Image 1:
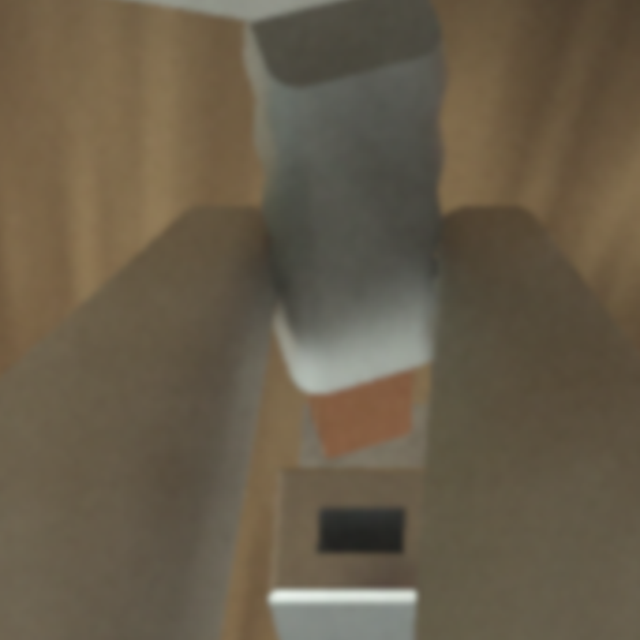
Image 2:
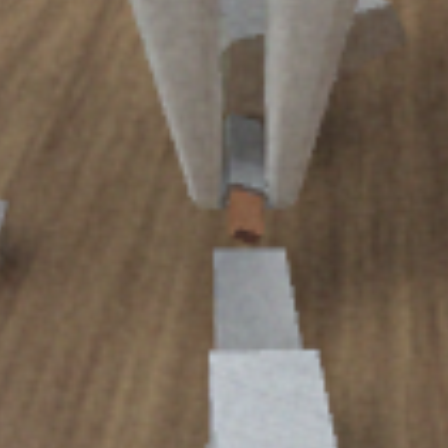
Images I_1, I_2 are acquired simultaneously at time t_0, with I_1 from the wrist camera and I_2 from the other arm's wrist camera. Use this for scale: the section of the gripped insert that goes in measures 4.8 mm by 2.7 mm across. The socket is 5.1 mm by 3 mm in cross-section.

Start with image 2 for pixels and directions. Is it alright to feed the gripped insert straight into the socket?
Not yet. Swing the gripped insert's back end 2.5 deg to the left, pivoting on its tip. Roll it 20.1 deg clockwise, as seen from its back end. Shift the gripped insert 1 mm toward the viewer. Then slide it straight in.
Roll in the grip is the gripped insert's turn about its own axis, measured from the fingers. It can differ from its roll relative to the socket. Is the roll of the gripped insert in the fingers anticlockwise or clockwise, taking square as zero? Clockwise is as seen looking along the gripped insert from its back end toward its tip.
Anticlockwise
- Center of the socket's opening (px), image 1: (361, 529)
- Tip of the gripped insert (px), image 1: (361, 429)
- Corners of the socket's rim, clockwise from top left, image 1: (319, 506), (405, 506), (404, 554), (316, 554)
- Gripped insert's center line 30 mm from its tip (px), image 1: (347, 97)
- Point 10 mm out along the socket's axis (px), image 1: (349, 455)
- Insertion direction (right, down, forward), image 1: [-0.01, 0.53, 0.85]
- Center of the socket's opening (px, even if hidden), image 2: (247, 271)
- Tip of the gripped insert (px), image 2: (246, 236)
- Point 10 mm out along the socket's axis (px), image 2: (243, 233)
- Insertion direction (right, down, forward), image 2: [-0.01, 0.51, -0.86]
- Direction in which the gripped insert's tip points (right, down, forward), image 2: [-0.05, 0.51, -0.86]
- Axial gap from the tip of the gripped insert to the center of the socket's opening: 11 mm
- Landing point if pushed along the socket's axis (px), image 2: (251, 277)
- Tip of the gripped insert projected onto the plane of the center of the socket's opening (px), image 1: (372, 511)
